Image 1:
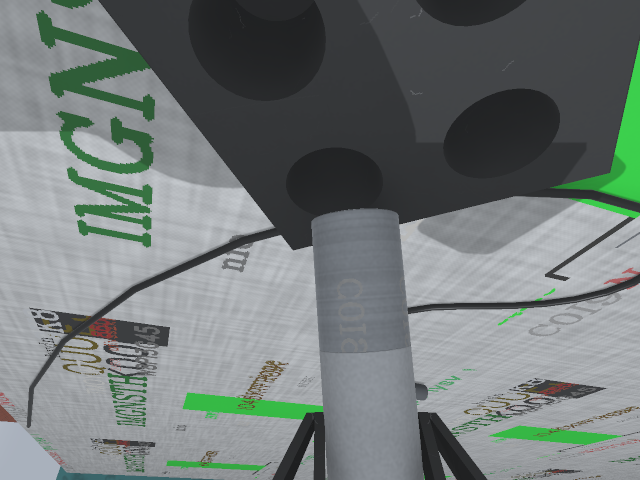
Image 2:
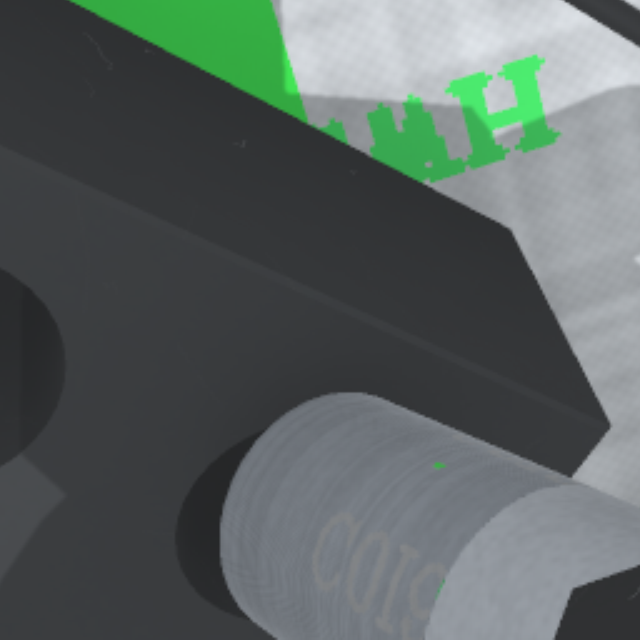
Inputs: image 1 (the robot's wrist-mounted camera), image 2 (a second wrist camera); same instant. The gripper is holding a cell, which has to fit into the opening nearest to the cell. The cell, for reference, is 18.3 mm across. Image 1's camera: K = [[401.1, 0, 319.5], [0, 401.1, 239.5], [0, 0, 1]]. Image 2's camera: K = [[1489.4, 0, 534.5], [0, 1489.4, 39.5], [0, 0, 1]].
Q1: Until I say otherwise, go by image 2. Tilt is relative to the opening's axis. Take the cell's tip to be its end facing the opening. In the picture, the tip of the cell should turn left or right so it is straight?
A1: right
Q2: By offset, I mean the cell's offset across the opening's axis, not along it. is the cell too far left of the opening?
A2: no
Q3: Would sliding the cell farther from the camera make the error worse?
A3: No
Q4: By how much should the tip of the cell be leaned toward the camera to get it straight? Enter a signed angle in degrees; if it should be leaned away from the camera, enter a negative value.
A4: 17°
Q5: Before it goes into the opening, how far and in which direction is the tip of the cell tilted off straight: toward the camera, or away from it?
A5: 17° away from the camera
